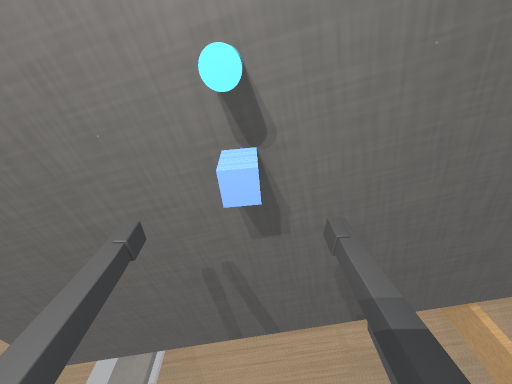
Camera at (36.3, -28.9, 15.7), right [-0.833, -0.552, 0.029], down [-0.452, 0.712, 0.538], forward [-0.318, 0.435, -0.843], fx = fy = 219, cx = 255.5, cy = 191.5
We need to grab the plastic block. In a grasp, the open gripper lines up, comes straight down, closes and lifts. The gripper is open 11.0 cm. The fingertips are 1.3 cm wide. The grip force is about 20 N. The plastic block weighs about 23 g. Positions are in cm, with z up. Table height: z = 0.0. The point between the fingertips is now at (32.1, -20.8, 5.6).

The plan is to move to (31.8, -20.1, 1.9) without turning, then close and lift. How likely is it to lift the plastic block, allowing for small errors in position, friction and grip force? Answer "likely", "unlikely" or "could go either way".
unlikely
